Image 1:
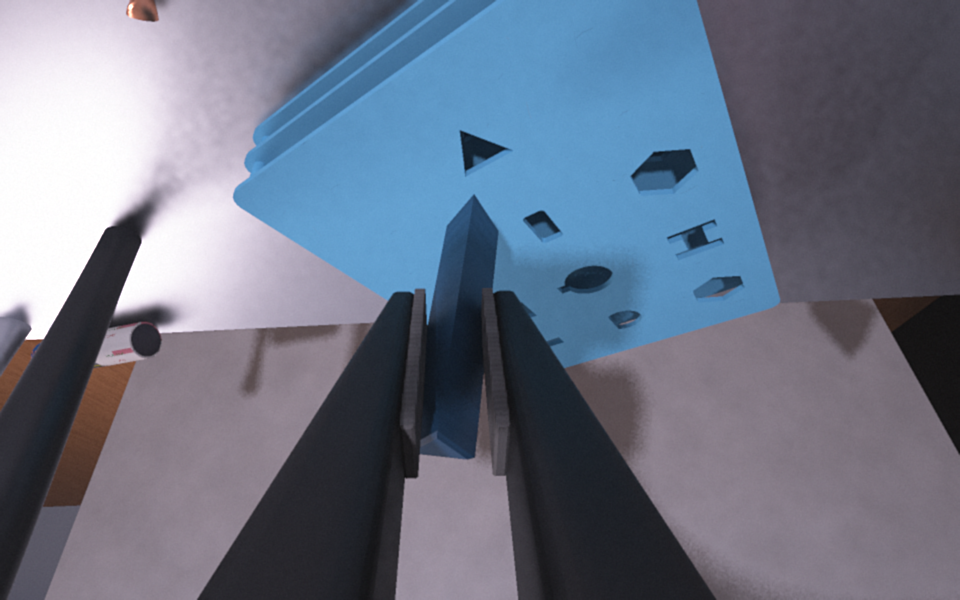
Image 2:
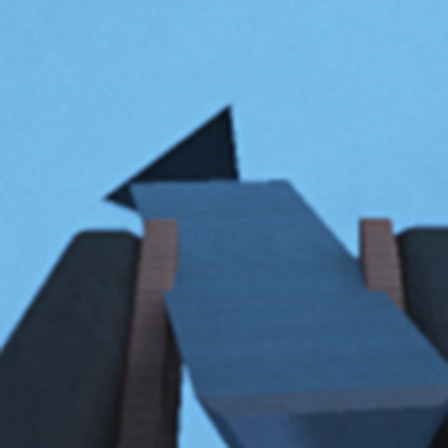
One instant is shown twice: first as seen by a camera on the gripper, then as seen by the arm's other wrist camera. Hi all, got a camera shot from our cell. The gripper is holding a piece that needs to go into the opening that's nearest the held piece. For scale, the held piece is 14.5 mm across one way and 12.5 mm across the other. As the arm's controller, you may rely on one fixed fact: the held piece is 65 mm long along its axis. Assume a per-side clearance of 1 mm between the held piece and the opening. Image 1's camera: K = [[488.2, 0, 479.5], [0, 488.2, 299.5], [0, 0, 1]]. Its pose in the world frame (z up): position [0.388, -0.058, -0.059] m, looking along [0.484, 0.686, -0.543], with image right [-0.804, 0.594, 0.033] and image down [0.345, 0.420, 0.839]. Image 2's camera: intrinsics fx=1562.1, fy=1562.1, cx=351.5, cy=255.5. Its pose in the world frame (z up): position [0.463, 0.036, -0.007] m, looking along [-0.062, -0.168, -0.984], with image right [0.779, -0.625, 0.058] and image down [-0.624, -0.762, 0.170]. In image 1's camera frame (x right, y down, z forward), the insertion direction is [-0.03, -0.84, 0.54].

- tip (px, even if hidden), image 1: (473, 215)
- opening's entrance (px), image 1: (479, 153)
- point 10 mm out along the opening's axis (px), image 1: (480, 176)
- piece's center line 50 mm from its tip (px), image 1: (448, 381)
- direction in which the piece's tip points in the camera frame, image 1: [0.10, -0.80, 0.59]
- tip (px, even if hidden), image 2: (209, 224)
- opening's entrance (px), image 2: (193, 189)
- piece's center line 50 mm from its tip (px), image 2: (291, 386)
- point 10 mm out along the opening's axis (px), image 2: (189, 202)
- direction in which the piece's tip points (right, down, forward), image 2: [-0.19, -0.22, 0.96]
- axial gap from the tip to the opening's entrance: 24.9 mm
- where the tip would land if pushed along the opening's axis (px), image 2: (216, 189)
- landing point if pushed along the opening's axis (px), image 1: (471, 153)
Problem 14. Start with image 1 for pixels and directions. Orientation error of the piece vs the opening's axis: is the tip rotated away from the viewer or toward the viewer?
away
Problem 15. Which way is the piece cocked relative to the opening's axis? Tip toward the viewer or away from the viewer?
away
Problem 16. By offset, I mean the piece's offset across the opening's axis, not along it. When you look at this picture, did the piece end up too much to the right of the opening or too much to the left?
left
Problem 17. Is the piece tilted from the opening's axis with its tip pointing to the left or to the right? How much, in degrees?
right, 7.4 deg
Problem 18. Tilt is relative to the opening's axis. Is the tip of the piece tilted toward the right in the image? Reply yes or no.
yes
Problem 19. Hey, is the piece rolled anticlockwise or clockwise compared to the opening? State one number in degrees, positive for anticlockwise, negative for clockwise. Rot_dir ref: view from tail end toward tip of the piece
-36.1
